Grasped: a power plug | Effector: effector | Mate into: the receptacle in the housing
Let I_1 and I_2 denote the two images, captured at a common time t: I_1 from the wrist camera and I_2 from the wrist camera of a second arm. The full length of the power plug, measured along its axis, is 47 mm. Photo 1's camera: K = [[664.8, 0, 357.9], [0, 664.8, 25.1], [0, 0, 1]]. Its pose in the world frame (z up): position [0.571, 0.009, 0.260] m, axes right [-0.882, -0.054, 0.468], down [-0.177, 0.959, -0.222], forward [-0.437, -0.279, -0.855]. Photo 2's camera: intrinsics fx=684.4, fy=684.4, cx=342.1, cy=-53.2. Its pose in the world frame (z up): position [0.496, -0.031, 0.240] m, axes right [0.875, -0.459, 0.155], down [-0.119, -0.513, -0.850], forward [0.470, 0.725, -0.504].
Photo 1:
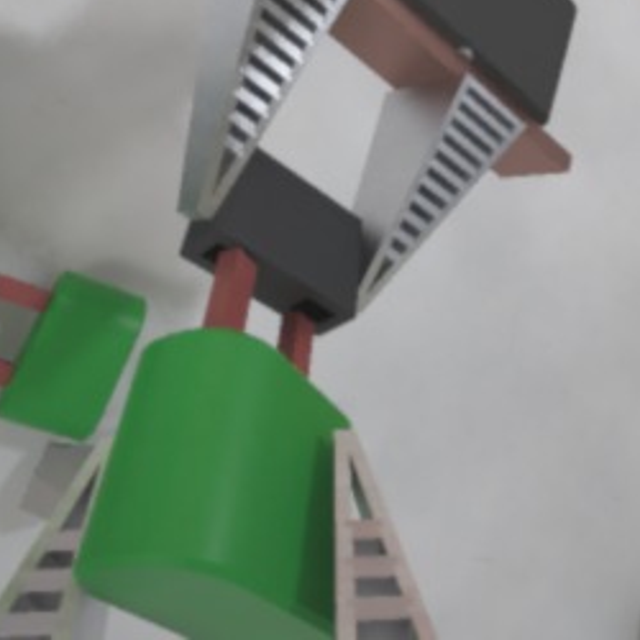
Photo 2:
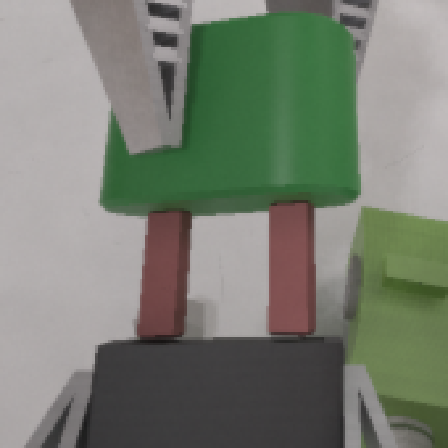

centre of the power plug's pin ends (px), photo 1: [270, 289]
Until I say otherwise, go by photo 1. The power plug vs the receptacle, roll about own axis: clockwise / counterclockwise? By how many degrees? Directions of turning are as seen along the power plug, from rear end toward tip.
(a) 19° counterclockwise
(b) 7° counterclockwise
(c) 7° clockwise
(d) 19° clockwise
d
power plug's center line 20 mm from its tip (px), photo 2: [230, 198]
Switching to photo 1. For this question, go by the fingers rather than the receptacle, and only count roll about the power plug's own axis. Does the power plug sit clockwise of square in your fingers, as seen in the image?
No
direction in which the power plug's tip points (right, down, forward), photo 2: [0.03, 0.89, -0.45]
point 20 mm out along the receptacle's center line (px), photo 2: [232, 202]
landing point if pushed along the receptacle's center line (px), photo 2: [224, 340]
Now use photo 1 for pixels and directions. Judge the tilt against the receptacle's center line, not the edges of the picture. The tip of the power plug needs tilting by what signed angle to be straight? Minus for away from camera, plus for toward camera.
-2°
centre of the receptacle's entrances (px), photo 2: [224, 340]
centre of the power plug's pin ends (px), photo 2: [225, 336]
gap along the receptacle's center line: 0.5 mm
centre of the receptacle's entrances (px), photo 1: [270, 286]
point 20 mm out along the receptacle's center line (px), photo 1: [251, 394]
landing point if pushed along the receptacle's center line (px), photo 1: [270, 286]
